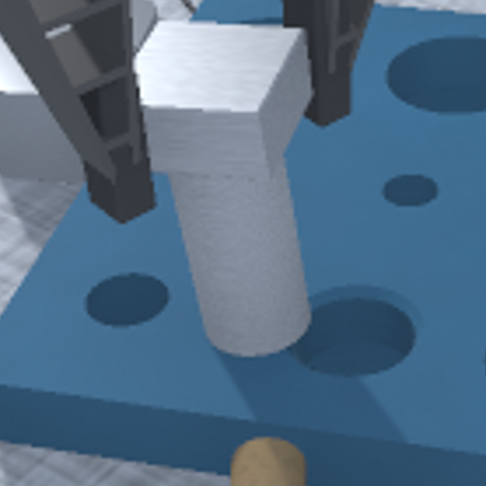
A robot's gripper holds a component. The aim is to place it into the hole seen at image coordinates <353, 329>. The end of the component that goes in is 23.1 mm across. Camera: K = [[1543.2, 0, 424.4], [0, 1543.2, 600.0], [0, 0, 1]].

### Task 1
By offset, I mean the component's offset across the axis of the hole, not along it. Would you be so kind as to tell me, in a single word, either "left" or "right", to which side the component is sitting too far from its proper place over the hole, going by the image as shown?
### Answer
left
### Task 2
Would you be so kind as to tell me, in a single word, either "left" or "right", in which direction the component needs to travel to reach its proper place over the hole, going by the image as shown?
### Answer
right
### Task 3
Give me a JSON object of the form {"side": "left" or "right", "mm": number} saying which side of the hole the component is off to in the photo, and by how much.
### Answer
{"side": "left", "mm": 20.4}
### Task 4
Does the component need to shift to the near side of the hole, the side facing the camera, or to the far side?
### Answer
near
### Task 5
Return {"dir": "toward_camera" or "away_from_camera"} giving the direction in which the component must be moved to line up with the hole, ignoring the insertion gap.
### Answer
{"dir": "toward_camera"}
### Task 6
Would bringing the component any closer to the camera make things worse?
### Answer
No
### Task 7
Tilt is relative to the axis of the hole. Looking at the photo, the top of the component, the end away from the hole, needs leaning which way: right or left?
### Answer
right
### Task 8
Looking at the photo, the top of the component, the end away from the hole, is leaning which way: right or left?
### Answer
left
